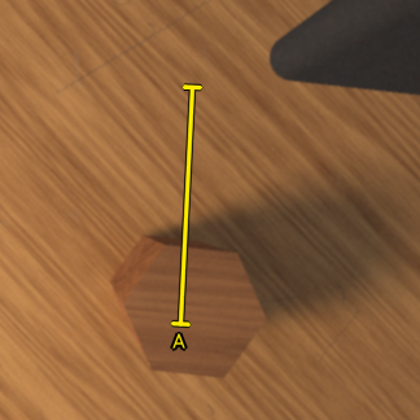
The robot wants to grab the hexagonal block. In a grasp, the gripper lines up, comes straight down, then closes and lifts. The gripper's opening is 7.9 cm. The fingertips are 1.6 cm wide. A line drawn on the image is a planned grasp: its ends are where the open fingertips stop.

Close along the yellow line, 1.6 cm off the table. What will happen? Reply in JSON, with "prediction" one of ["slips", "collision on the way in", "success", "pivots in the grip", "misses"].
{"prediction": "collision on the way in"}
